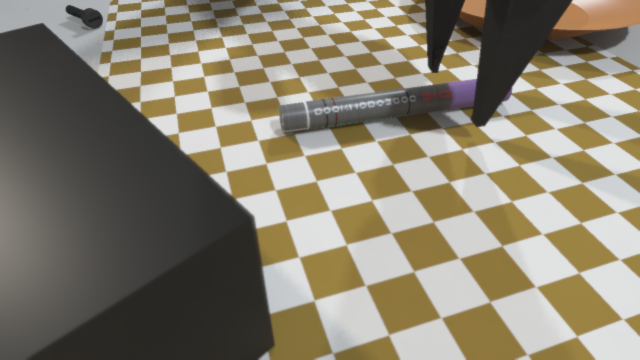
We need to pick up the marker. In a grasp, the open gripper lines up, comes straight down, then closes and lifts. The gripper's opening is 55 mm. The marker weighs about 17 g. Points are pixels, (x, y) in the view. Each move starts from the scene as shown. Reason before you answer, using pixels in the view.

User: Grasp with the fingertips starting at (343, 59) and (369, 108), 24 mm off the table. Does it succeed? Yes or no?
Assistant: Way in: clear.
Between the pads: nothing. They close 8 mm short of it.
Answer: No

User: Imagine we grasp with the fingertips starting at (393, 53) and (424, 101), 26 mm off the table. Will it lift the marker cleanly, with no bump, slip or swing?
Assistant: Way in: clear.
Between the pads: nothing. They close 10 mm short of it.
Answer: No
